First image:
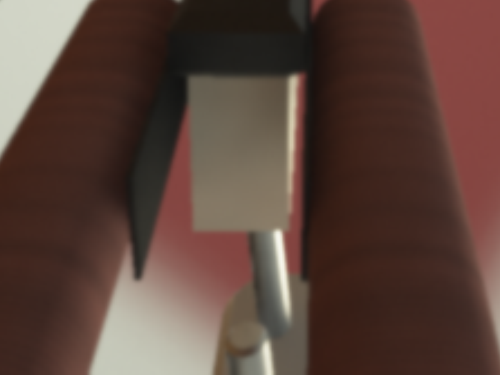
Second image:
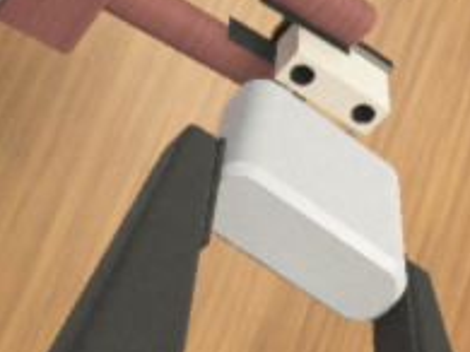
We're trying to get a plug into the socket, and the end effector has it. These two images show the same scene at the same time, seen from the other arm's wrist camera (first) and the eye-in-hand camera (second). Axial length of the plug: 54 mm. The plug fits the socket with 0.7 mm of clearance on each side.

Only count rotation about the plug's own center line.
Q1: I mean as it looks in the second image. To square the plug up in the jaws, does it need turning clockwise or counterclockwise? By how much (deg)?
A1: Clockwise, 2 degrees

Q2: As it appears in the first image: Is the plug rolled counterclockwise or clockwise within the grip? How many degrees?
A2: Clockwise, 2 degrees

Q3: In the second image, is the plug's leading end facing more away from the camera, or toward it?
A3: Away

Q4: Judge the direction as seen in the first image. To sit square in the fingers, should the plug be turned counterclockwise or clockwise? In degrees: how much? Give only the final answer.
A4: Counterclockwise, 2 degrees
